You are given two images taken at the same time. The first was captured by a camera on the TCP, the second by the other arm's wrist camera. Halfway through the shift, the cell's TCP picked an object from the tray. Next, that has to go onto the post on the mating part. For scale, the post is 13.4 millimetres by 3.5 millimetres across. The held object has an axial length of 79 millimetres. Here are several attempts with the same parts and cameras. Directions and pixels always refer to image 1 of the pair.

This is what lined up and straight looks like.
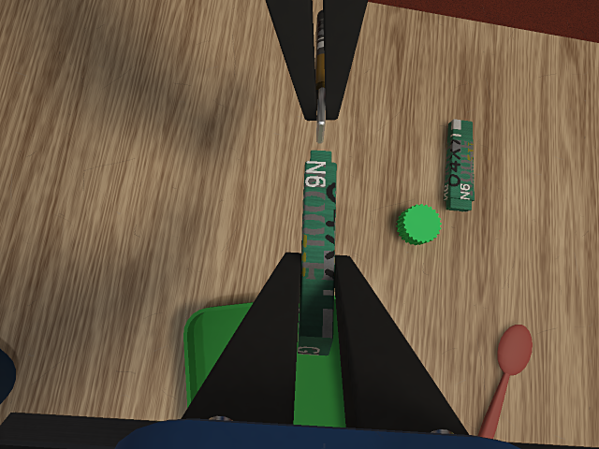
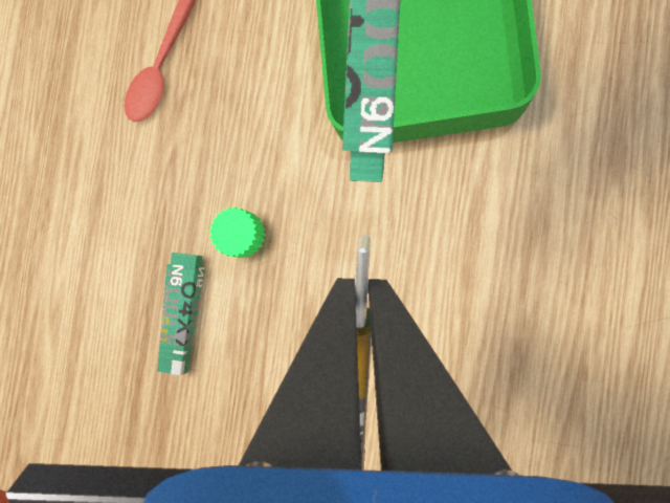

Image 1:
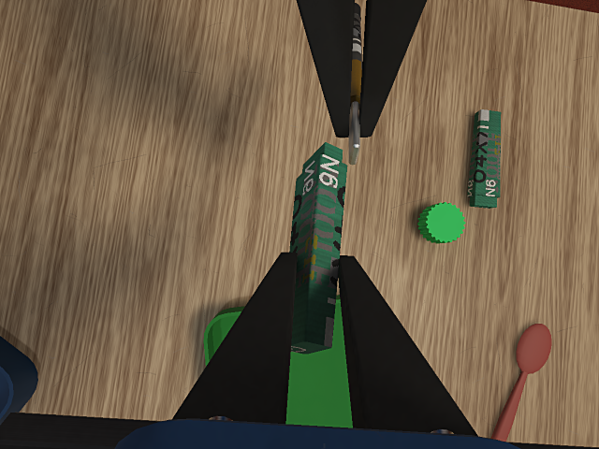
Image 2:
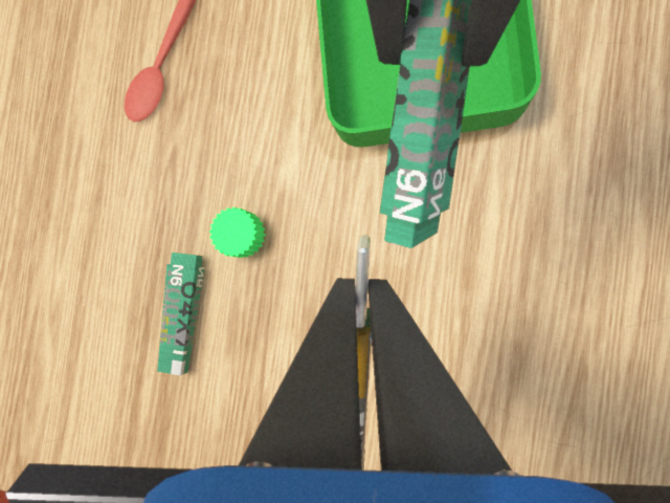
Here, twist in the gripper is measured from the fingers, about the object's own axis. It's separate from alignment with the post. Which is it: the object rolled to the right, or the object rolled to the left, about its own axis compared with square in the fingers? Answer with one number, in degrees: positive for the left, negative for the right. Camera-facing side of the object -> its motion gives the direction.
-27.3
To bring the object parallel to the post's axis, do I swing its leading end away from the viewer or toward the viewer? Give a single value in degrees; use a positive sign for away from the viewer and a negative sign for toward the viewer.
0.6
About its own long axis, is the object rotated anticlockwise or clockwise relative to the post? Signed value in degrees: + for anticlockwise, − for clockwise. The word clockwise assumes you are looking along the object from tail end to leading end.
-27.3
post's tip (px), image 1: (354, 156)

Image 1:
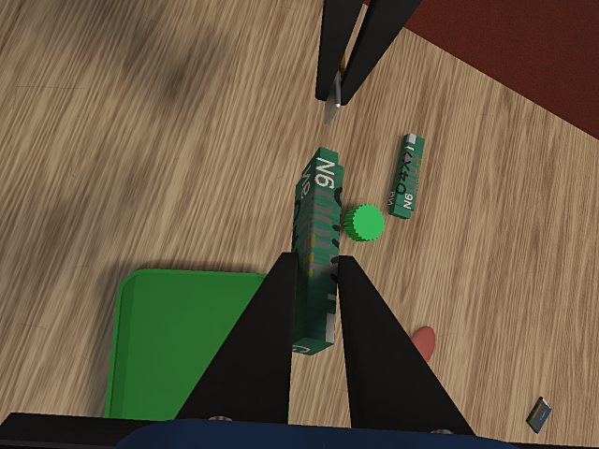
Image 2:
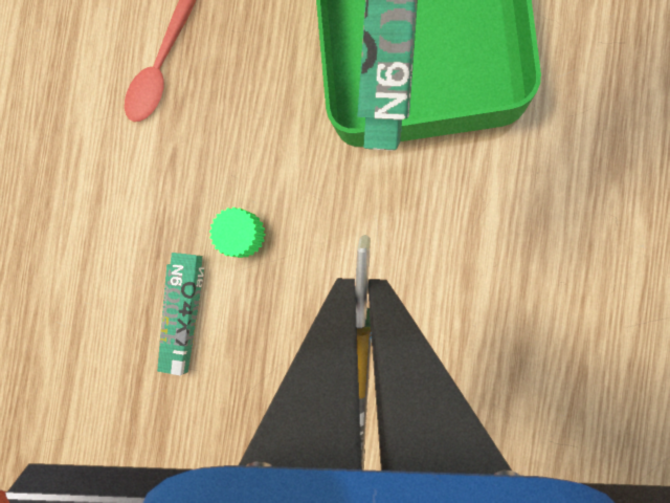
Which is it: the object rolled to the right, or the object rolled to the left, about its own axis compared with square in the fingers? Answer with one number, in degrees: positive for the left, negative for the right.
-21.8
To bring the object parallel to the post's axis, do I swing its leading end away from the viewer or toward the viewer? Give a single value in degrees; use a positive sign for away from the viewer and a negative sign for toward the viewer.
1.1
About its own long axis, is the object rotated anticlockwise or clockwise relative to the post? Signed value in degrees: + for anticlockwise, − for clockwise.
-3.5
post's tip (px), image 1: (332, 116)
